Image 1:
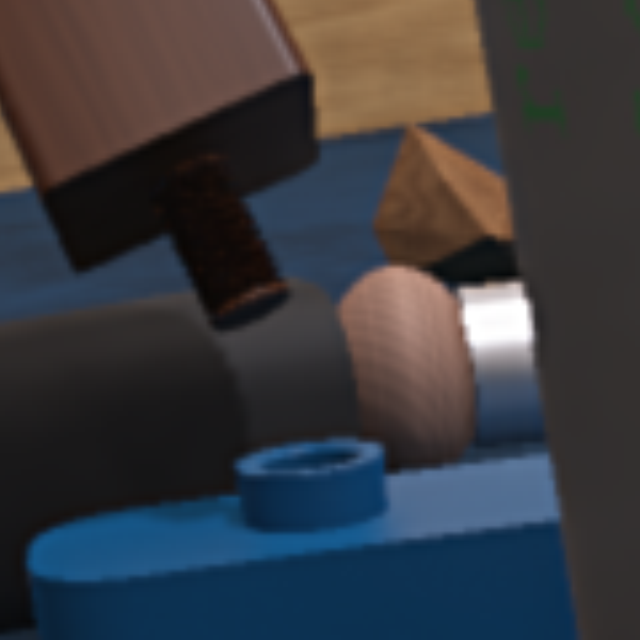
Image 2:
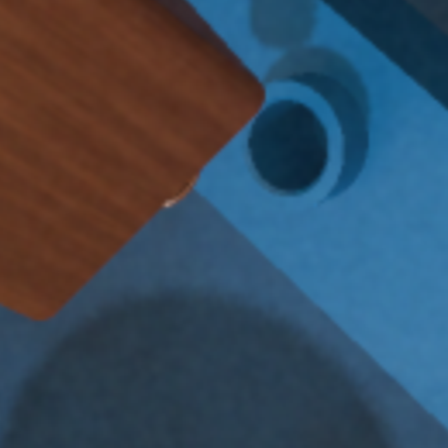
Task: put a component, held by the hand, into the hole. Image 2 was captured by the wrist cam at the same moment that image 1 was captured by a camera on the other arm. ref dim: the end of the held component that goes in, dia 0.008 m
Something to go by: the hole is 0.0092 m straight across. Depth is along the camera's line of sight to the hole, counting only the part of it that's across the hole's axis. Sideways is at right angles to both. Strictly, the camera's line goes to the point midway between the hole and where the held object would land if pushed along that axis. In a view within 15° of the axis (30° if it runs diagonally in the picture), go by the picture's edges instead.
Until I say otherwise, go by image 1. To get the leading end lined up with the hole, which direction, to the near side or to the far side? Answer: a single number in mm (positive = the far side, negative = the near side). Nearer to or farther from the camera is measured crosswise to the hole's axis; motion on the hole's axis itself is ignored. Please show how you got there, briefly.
Image 1: leading end at (252, 312), hole at (309, 457)
Image 2: leading end at (167, 169), hole at (285, 146)
Let g be the gap along the axis, d the offset away from image 1's camera, and s the offset to the right in image 1
s ≈ -3.5 mm
In image 1 it looks 13.3 mm out along the axis: 0.98 g + 0.21 d = 13.3
In image 2 it looks 10.8 mm out along the axis: 0.53 g - 0.73 d - 0.42 s = 10.8
Solving: g = 14.1 mm, d = -2.5 mm
=> 2.5

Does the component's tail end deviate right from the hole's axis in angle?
No

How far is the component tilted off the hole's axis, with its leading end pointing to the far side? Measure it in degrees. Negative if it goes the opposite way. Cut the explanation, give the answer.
-24

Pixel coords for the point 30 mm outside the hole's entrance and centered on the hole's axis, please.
(272, 127)

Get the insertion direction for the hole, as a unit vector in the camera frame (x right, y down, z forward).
[0.09, 0.94, 0.32]

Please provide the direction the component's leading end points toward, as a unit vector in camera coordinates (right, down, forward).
[0.44, 0.90, -0.07]

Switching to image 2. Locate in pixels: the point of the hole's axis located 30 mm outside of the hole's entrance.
(98, 215)

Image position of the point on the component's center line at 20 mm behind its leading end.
(45, 90)

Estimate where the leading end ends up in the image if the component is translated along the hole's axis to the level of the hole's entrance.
(248, 140)

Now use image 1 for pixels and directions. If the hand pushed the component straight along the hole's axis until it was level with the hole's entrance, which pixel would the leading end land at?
(271, 468)
